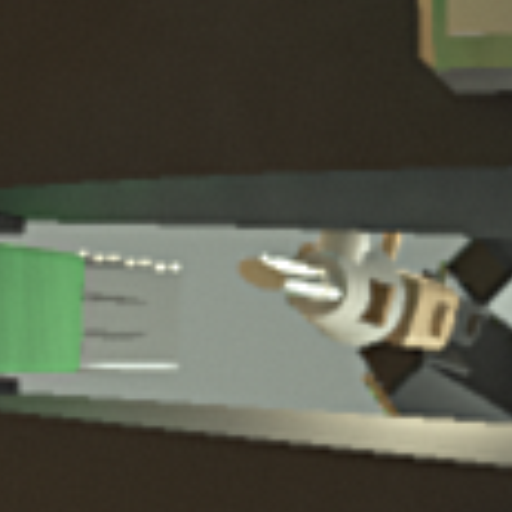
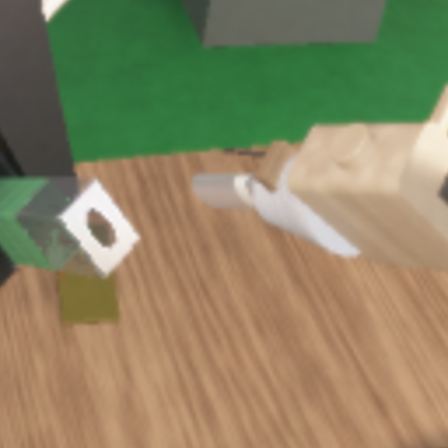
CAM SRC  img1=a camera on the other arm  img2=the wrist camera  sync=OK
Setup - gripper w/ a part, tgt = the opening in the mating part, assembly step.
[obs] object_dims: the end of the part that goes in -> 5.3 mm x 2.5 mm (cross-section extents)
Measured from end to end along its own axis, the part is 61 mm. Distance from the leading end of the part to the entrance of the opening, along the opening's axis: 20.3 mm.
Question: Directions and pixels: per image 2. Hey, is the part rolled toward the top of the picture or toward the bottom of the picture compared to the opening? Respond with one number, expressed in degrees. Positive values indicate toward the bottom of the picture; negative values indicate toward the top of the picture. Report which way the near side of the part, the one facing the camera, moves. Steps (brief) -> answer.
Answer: Across its tip, its midline runs from (202, 201) to (213, 181)
Matched to the opening, that would run from (201, 199) to (215, 183)
So it's rolled about 15° toward the bottom of the picture
=> 15
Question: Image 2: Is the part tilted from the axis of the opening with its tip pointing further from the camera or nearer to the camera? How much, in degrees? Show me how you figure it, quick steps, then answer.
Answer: If it were straight, the part would be seen about 35° from end-on
It's seen about 34° from end-on
Its back end leans 35 - 34 = 1° nearer to the camera, so its tip points further from the camera
=> further, 1°
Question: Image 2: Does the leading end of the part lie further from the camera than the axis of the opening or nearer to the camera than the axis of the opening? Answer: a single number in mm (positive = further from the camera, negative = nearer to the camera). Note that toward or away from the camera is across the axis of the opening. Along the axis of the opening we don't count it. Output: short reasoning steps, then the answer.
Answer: Image 2: tip at (208, 191), opening at (101, 228)
Image 1: tip at (262, 273), opening at (121, 318)
Let g be the gap along the axis, d the offset away from image 2's camera, and s the offset downward in image 2
s ≈ -4.7 mm
In image 2 it looks 11.2 mm out along the axis: 0.48 g + 0.87 d + 0.03 s = 11.2
In image 1 it looks 11.9 mm out along the axis: 0.51 g - 0.62 d - 0.59 s = 11.9
Solving: g = 20.2 mm, d = 1.9 mm
=> 1.9
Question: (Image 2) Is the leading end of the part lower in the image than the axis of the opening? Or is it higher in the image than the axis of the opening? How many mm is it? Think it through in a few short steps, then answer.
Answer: Tip at (208, 191), opening at (101, 228)
Gap along the axis ≈ 20.3 mm
Pushed straight in, it lands at (115, 189)
Its miss has a component of 39.3 px toward the top of the picture
Scale that way ≈ 8.37 px/mm
Offset = 39.3 / 8.37 = 4.7 mm
=> higher, 4.7 mm
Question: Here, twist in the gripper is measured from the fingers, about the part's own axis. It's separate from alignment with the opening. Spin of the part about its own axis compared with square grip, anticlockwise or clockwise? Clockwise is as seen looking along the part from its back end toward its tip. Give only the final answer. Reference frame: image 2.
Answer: clockwise
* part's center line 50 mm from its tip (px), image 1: (429, 308)
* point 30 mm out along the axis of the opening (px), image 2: (246, 240)
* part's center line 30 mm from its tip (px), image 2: (406, 199)
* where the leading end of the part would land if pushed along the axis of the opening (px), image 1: (148, 254)
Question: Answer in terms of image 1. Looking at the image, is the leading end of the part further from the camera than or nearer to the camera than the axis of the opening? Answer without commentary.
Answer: nearer
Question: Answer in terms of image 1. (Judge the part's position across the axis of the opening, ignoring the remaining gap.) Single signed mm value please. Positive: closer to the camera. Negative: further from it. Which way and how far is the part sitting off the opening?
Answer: 1.7
